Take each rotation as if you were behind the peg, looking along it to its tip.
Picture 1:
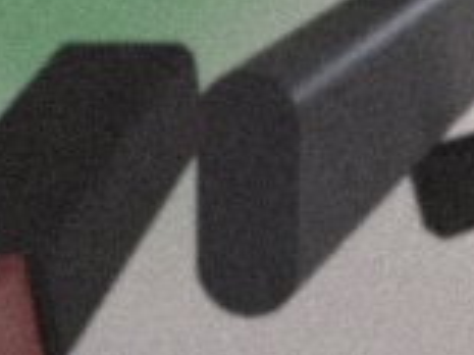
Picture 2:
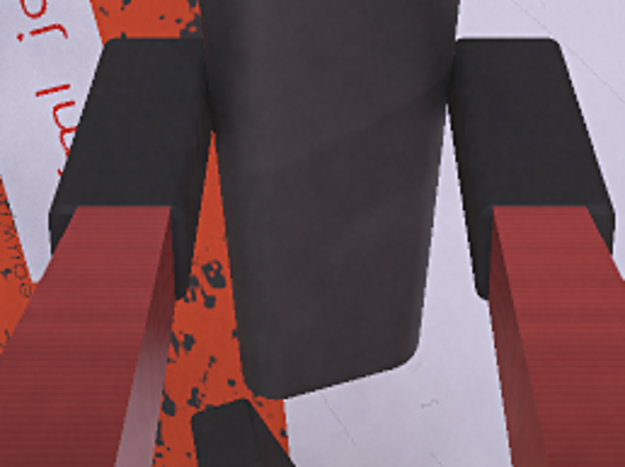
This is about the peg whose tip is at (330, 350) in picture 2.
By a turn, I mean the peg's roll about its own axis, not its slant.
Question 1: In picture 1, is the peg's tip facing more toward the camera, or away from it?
Toward
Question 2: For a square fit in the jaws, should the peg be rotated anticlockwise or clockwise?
Clockwise
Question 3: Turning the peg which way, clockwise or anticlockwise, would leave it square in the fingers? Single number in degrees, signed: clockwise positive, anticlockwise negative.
17
